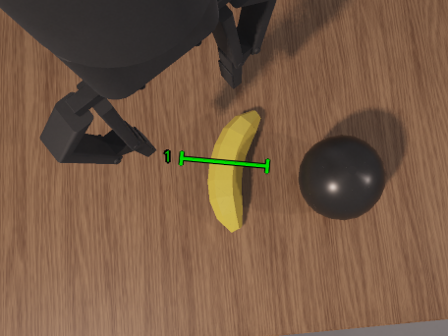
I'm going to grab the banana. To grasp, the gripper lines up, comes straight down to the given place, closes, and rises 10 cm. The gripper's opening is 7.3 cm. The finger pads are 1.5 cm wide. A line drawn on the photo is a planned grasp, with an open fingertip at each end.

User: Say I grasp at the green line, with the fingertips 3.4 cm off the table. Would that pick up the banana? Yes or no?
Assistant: No
